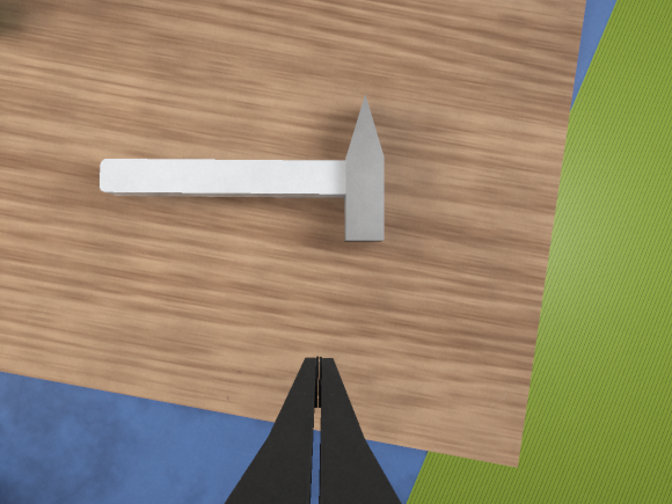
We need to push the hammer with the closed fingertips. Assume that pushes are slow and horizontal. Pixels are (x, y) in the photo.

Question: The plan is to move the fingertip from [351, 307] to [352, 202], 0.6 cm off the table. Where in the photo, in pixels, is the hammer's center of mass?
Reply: [349, 183]

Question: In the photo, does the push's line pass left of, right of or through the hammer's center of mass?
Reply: Through it

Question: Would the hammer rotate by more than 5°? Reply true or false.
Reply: false
